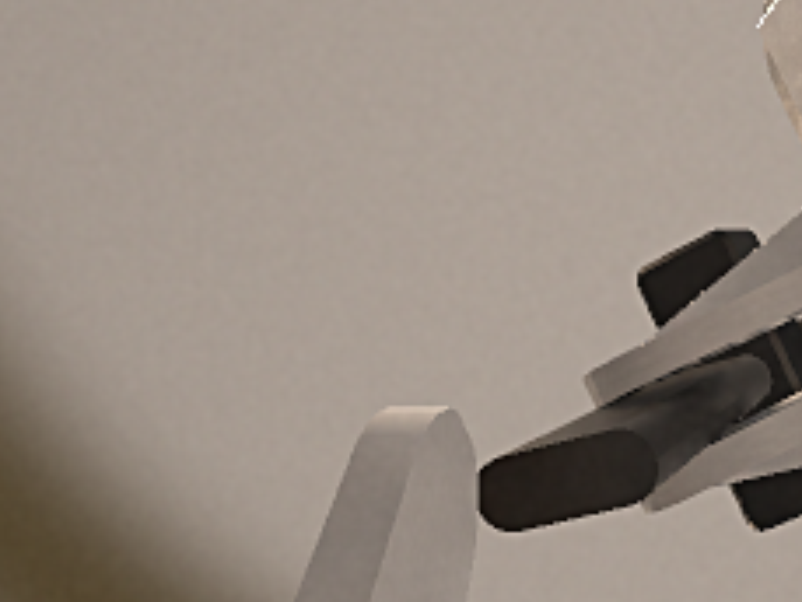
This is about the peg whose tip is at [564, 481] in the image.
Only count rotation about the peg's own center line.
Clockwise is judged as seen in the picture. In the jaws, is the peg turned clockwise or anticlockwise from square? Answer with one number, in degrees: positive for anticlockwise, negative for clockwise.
-12
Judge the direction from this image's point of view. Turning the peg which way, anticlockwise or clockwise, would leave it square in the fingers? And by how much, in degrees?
anticlockwise, 12°
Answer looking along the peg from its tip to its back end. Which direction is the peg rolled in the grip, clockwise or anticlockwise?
clockwise
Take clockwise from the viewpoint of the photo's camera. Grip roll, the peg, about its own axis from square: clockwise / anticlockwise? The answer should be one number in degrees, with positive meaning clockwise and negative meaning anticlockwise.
12
